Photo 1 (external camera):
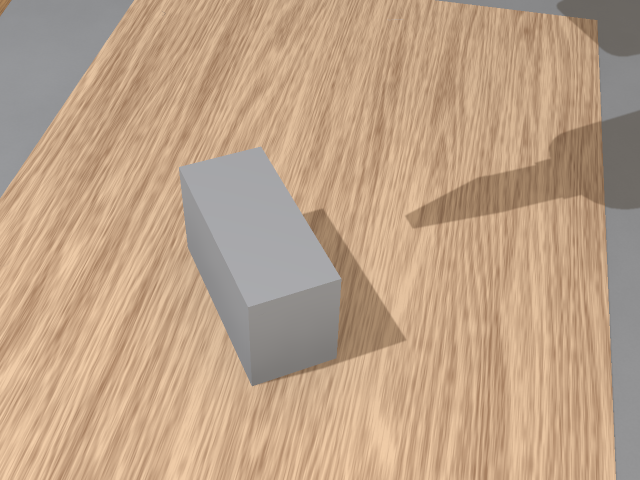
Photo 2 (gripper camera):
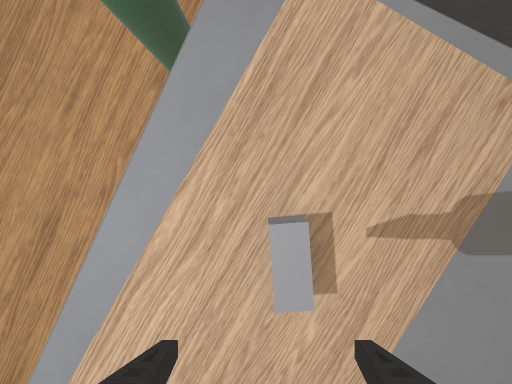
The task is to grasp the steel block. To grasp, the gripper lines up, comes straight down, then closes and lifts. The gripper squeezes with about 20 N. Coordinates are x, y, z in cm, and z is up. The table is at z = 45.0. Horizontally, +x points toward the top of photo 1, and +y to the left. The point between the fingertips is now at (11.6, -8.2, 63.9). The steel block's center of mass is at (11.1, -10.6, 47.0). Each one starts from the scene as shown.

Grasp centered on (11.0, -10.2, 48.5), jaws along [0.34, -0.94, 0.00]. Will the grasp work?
Yes.

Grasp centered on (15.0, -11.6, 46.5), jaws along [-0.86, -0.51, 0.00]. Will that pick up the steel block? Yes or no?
No

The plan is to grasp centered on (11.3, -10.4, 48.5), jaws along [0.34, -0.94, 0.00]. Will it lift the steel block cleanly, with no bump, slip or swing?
Yes

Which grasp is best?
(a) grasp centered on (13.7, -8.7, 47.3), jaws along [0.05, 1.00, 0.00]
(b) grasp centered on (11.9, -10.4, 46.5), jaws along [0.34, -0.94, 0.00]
(b)

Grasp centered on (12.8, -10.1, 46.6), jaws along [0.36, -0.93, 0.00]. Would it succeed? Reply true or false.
true

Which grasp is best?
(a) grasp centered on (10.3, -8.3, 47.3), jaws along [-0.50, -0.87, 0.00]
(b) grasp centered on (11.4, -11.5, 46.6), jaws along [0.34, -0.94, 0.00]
(b)
